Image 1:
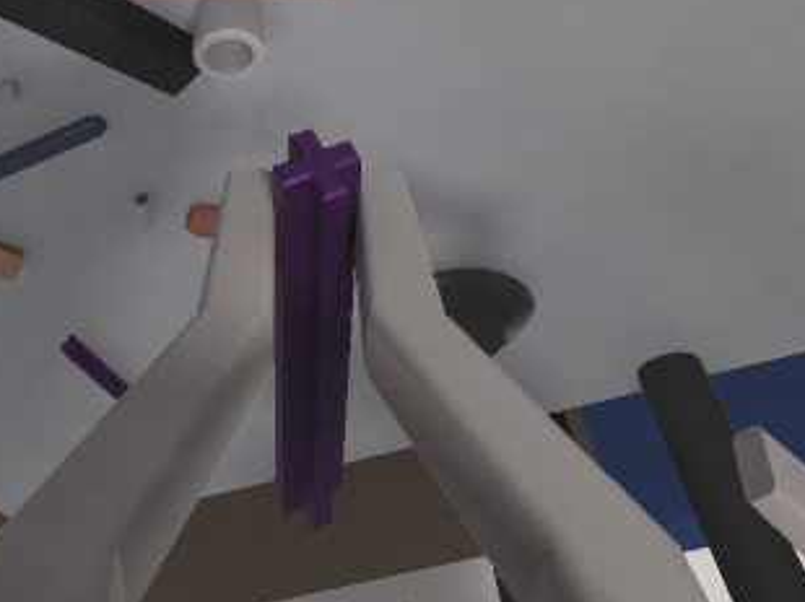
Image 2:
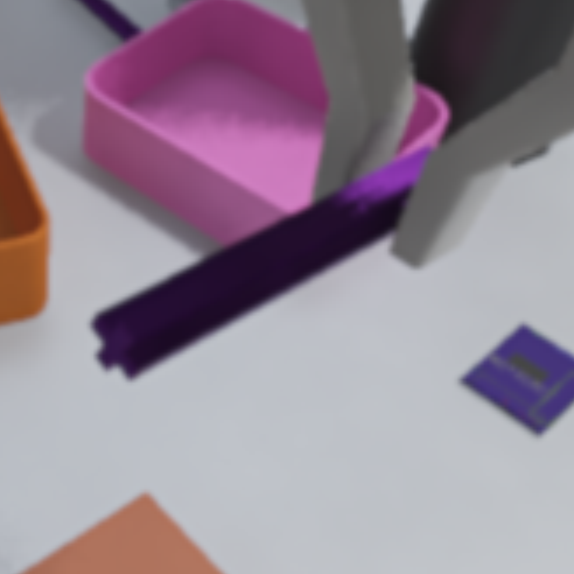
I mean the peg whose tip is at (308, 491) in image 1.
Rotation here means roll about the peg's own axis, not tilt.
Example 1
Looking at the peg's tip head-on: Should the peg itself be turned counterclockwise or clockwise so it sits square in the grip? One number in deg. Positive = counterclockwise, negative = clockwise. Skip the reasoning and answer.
22.6
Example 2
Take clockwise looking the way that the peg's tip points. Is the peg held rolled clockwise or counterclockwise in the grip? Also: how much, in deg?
counterclockwise, 22.6 deg
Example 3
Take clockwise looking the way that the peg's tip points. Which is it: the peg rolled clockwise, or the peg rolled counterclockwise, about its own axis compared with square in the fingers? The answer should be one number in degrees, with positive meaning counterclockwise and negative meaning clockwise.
22.6
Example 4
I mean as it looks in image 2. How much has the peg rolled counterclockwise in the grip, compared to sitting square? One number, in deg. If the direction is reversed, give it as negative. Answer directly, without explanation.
-22.6
